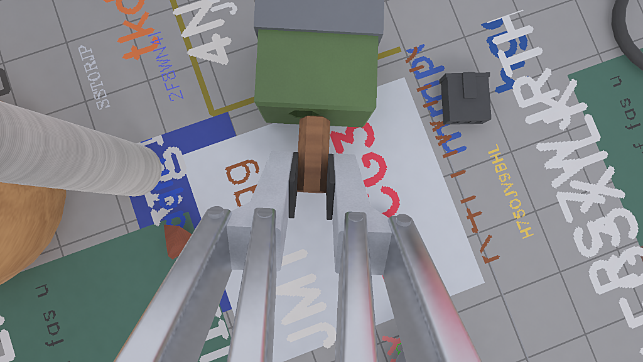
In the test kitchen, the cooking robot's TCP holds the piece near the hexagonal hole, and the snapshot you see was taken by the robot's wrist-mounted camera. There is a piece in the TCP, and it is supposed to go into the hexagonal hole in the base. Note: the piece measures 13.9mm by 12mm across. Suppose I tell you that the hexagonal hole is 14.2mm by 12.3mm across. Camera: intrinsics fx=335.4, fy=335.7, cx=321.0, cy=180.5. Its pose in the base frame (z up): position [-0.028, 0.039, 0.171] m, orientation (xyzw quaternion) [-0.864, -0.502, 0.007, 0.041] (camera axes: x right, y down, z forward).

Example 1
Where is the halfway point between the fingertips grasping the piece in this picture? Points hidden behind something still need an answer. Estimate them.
(312, 170)
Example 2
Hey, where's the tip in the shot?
(314, 119)
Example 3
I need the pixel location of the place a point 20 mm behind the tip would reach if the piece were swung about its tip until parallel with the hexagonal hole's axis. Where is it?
(312, 163)
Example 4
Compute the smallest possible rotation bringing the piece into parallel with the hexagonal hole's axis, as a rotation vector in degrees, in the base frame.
[0, 0, 0]
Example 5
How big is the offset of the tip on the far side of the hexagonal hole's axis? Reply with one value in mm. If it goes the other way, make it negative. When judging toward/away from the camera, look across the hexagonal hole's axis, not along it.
-1
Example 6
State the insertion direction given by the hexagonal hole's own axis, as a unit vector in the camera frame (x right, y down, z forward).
[0.04, -1.00, 0.08]
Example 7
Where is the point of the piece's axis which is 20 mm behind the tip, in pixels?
(312, 163)
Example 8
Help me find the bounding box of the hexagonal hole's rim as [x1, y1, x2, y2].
[289, 110, 318, 118]
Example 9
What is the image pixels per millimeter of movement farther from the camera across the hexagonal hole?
0.6
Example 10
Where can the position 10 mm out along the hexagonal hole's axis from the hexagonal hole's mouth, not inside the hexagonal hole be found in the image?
(302, 136)
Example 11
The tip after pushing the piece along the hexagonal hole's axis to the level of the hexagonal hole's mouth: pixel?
(315, 114)
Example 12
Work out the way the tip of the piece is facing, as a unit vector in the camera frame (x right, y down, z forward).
[0.04, -1.00, 0.08]
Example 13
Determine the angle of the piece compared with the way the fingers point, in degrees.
55
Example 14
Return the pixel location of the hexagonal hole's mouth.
(303, 114)
